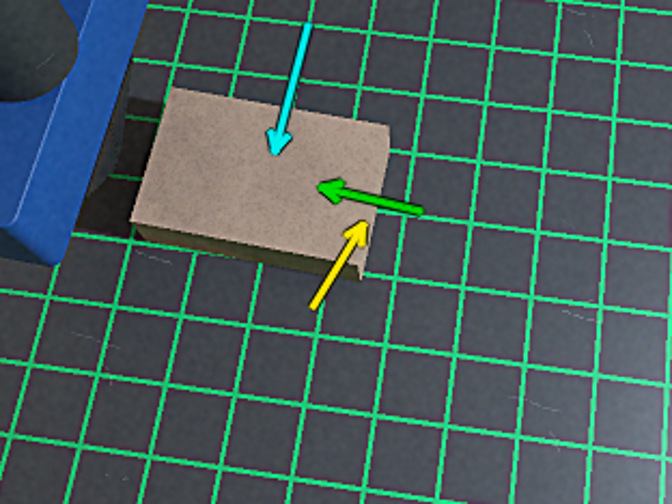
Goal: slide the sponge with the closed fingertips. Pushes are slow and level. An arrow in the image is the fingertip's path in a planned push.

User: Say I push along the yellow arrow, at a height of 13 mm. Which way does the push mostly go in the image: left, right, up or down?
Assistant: up

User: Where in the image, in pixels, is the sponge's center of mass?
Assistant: (265, 184)

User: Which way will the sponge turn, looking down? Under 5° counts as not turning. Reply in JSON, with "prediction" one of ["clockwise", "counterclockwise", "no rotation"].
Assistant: {"prediction": "counterclockwise"}
